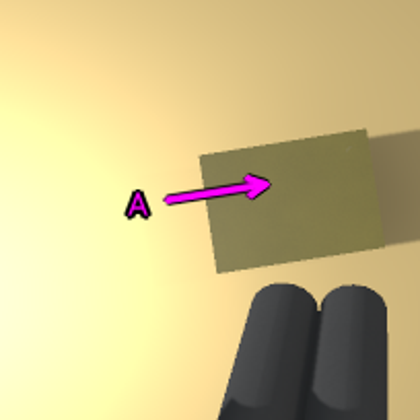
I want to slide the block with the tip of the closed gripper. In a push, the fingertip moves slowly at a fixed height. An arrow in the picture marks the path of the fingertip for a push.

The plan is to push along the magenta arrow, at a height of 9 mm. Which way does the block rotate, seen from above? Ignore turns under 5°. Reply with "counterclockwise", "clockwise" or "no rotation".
clockwise
